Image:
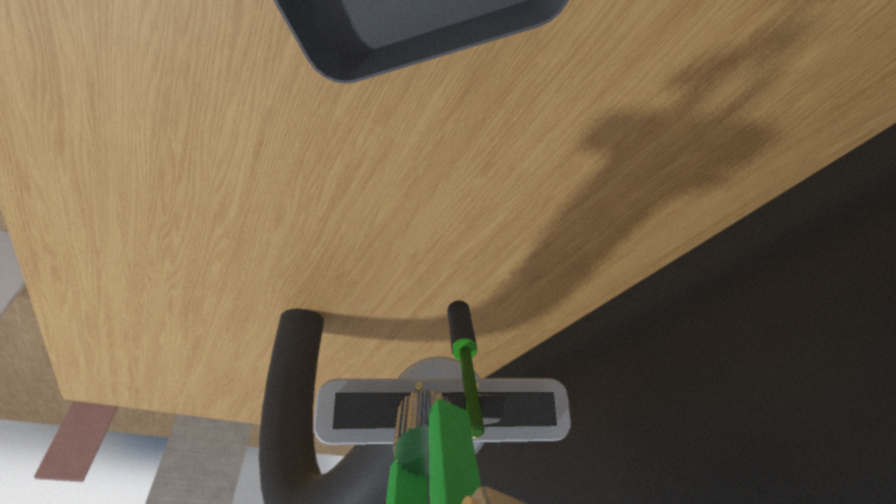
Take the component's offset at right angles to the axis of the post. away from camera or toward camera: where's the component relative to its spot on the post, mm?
toward camera, 13.4 mm
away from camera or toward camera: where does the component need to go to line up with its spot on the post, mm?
away from camera, 13.4 mm
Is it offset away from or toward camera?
Toward
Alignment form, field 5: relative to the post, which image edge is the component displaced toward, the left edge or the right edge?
Left edge
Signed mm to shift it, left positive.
-17.8 mm
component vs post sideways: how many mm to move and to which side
17.8 mm, right
